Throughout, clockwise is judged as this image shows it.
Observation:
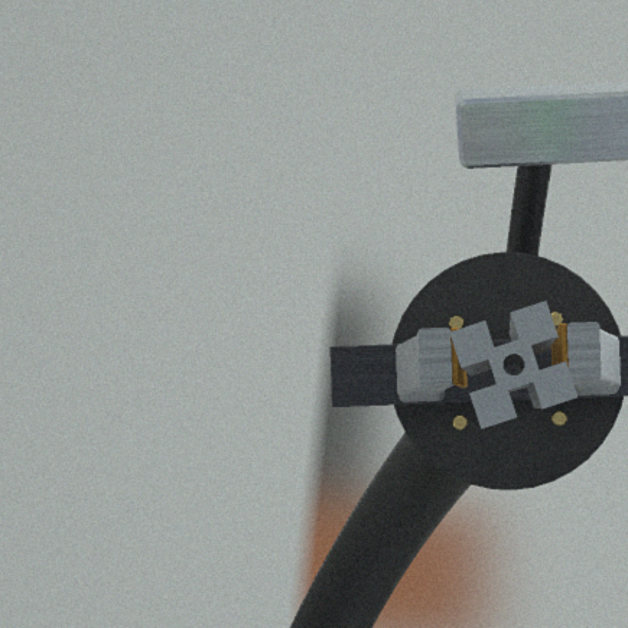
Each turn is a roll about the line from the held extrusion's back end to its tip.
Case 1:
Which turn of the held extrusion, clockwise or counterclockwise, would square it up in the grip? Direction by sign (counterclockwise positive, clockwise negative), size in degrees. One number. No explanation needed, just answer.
-16
